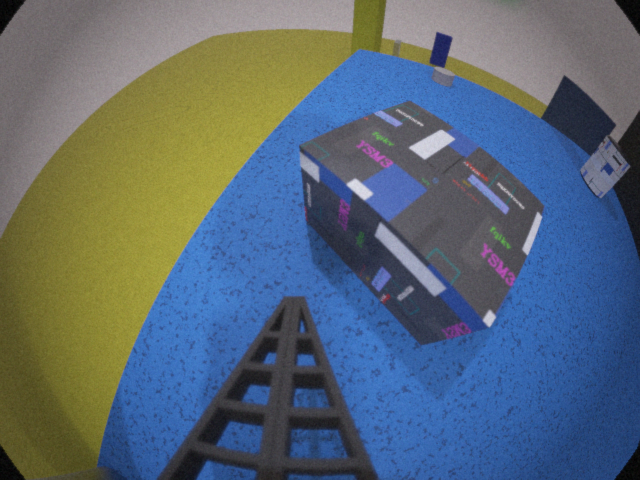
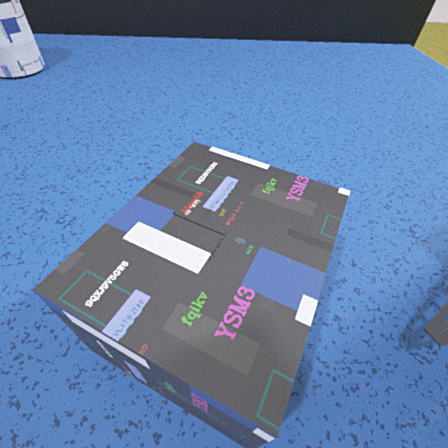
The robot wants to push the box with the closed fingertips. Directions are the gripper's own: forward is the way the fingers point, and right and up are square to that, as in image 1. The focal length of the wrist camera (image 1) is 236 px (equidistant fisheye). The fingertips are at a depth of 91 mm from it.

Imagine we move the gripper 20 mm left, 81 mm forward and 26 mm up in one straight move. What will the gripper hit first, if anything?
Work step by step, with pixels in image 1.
Path of the gripper's tip: [295, 303] to [276, 192]
Height above the table: 60 mm to 33 mm
Nothing is in the way.
Answer: Nothing

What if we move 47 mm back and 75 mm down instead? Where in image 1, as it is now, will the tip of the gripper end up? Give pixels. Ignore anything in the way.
[299, 465]

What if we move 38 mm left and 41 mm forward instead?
[236, 254]

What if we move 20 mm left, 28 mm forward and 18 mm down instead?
[265, 295]

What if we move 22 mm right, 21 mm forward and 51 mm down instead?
[341, 346]
